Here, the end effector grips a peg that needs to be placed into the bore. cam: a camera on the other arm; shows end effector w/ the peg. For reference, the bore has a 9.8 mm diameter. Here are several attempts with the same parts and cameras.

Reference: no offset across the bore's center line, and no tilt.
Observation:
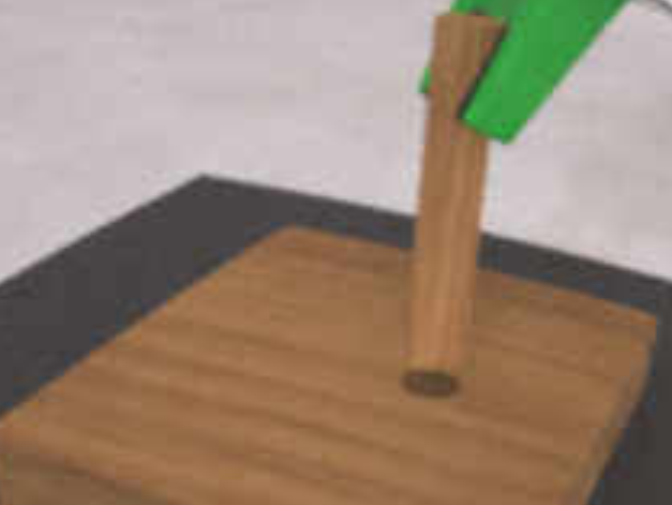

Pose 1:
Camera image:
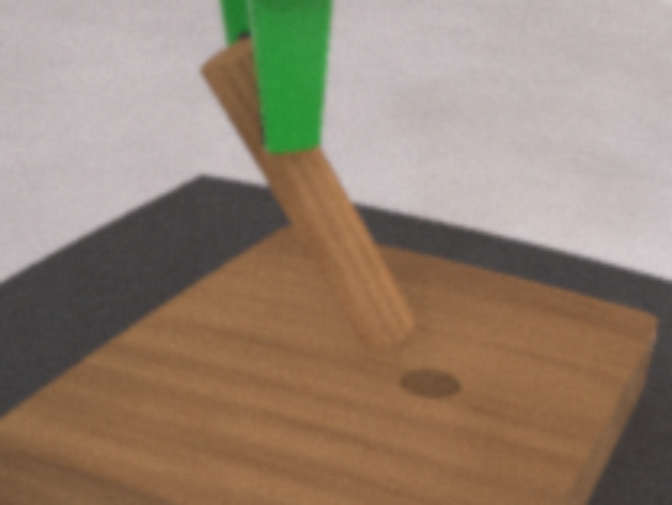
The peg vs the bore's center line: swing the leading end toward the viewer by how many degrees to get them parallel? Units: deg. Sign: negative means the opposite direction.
+11

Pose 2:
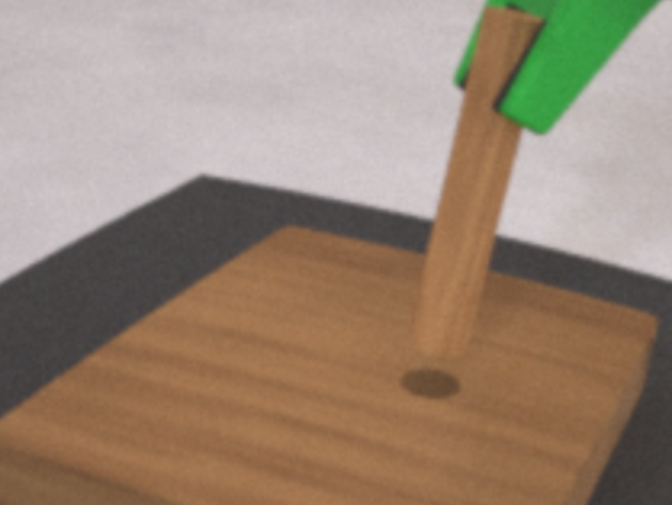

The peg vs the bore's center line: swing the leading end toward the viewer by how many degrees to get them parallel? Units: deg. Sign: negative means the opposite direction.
-2
